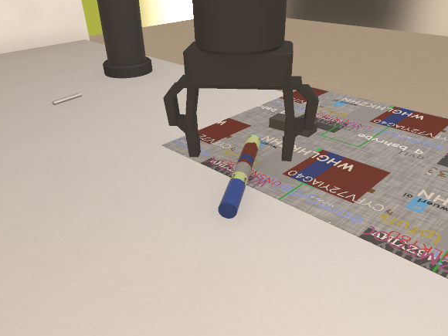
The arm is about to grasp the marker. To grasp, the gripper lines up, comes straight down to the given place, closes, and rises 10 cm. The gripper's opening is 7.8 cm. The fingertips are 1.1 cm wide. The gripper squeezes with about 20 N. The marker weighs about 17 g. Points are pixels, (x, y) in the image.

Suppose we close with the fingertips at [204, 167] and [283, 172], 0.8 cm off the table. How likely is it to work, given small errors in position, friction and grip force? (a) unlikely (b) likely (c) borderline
c
